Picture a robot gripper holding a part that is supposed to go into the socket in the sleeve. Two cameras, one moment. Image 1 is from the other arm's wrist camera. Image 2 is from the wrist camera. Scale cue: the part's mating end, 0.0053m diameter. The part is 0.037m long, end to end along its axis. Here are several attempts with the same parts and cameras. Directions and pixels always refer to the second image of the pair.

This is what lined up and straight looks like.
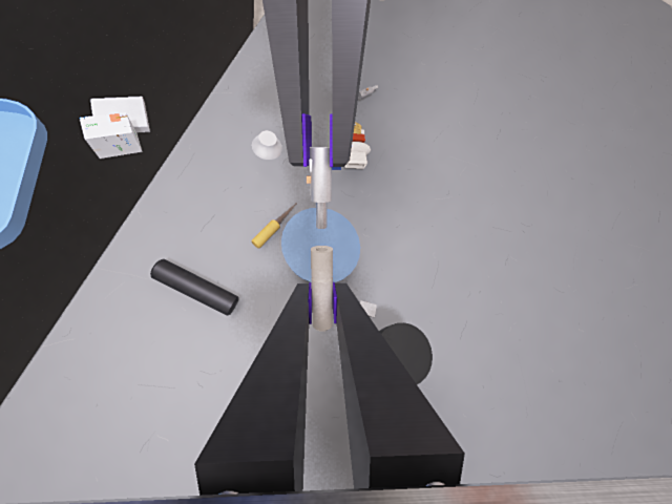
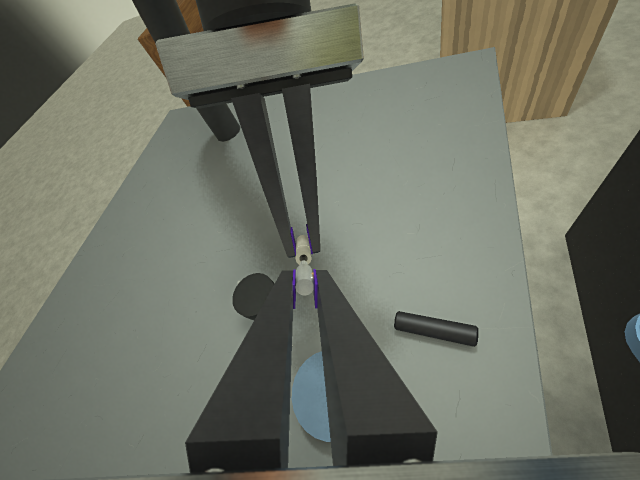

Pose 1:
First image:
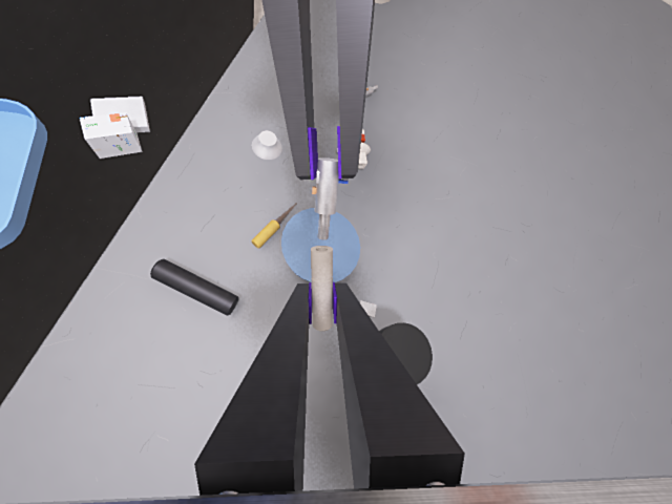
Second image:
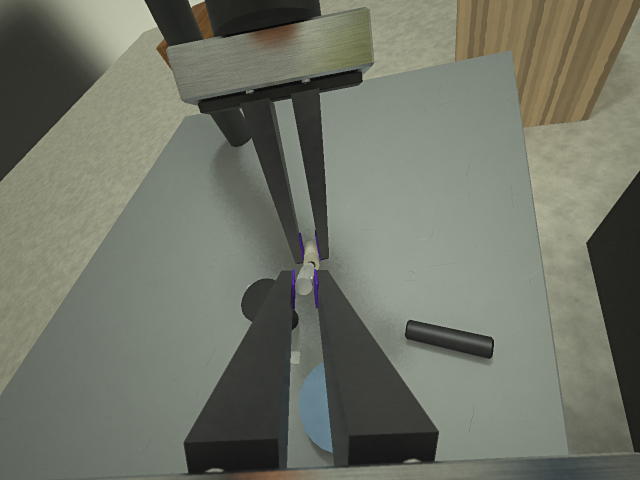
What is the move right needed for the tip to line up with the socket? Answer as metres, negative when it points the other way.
0.0010

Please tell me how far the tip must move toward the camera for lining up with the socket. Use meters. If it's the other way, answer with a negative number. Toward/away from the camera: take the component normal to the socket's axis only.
-0.0016

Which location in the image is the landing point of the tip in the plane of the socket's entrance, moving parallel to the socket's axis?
(310, 263)

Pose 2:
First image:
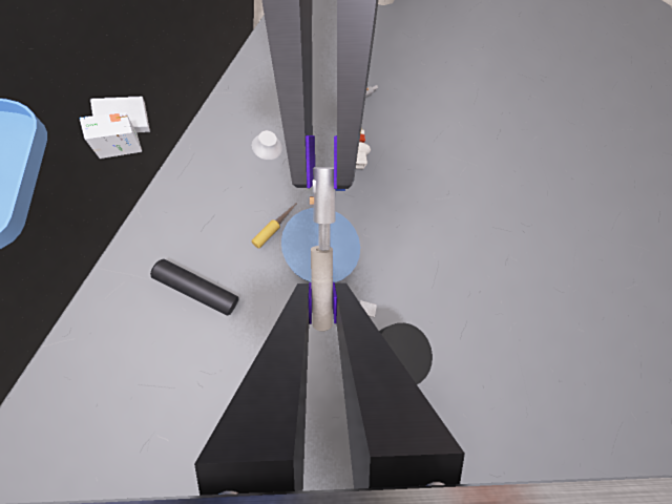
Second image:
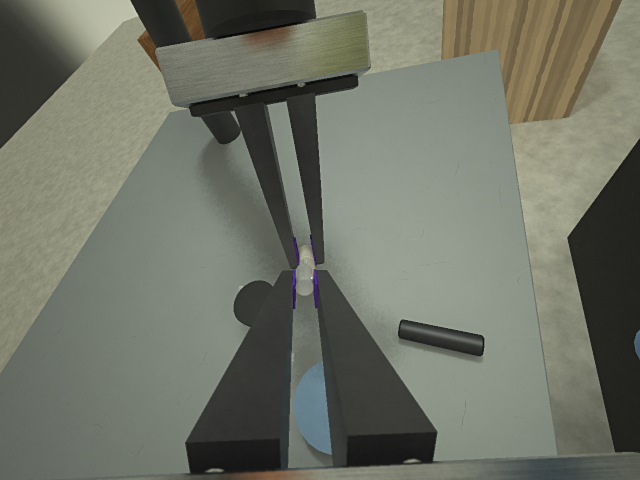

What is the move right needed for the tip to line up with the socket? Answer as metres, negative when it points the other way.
0.0021

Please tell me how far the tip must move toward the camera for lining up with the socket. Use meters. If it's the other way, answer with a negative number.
-0.0073

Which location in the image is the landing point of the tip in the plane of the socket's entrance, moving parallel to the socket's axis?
(303, 261)

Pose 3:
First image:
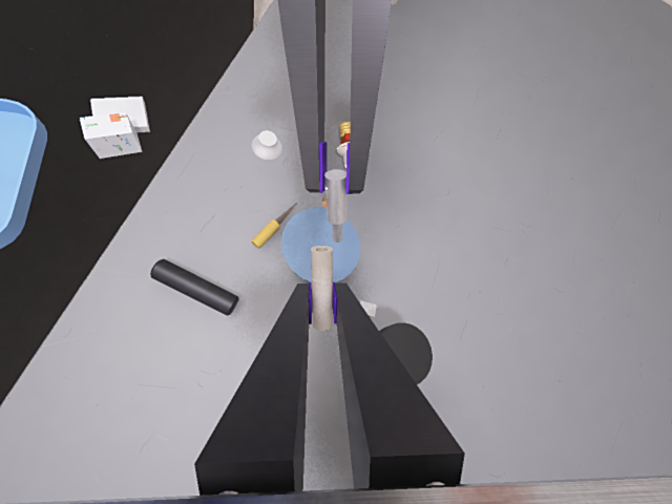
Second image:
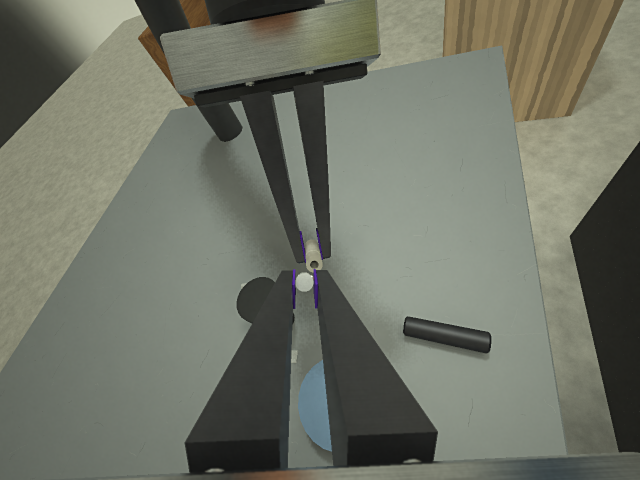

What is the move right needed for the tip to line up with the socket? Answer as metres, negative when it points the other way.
0.0077

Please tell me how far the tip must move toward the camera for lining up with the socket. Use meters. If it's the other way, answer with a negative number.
0.0087

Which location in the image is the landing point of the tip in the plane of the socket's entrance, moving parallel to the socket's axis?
(304, 277)
